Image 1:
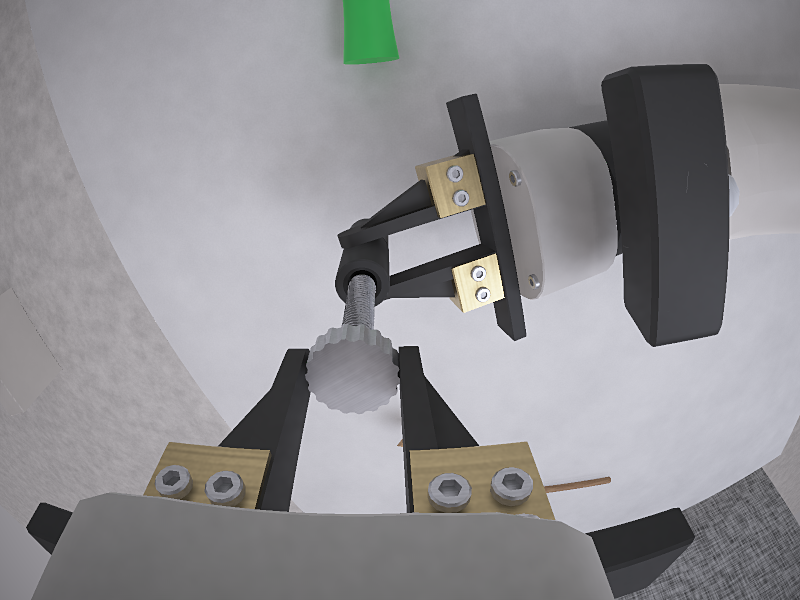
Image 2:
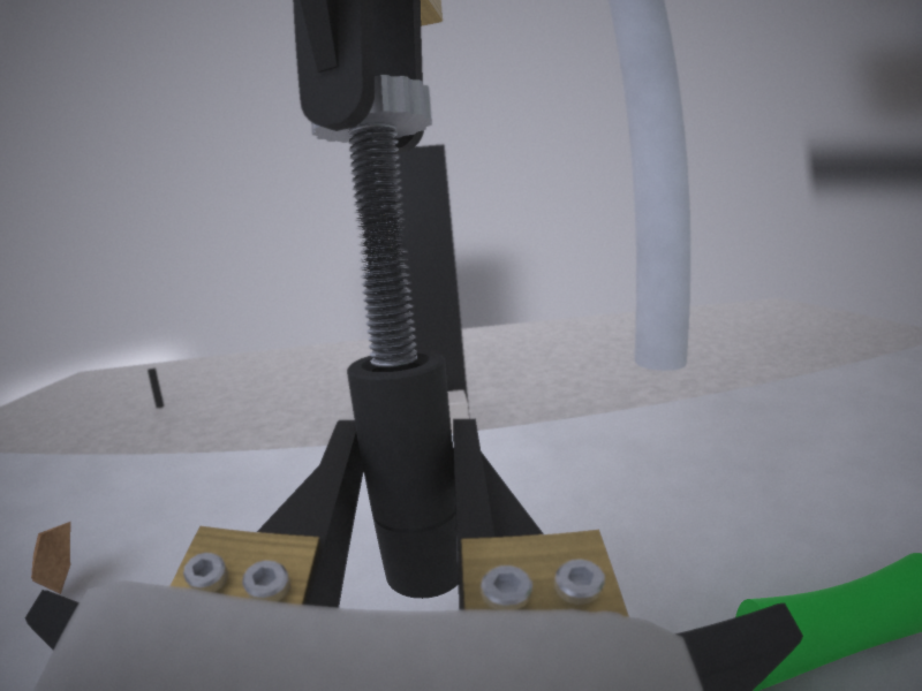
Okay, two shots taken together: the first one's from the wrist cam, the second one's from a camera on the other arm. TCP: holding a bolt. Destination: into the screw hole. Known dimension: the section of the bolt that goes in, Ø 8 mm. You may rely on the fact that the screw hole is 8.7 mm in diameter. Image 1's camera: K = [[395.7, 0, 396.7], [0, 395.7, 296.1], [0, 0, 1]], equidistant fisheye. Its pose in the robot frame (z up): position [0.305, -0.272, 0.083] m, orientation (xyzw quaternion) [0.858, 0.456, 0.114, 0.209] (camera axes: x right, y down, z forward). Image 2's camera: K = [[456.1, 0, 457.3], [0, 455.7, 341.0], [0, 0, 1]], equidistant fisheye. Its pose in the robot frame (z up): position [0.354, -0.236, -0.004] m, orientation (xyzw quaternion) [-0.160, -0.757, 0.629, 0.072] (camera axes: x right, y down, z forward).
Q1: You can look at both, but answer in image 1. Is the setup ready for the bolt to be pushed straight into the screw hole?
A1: Yes. It's lined up and straight, so guide it straight in.
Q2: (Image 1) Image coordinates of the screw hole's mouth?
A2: [362, 285]
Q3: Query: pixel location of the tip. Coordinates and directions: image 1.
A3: [362, 286]
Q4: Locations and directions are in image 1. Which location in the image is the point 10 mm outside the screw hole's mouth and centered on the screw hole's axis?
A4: [360, 300]
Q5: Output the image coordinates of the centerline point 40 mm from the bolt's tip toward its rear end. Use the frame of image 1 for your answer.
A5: [353, 368]
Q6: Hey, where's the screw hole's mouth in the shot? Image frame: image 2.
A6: [395, 361]
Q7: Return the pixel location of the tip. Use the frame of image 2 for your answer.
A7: [394, 360]
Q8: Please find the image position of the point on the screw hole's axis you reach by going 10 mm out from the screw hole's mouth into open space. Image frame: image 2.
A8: [388, 301]
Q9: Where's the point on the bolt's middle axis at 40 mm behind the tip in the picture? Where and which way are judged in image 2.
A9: [371, 116]
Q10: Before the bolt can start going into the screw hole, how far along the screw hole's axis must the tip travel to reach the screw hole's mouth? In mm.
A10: 0.2 mm
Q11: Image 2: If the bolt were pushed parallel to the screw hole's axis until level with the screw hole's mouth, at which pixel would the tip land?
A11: [394, 361]
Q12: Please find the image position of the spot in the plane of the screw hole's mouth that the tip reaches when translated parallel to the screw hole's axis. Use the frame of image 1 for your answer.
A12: [362, 285]
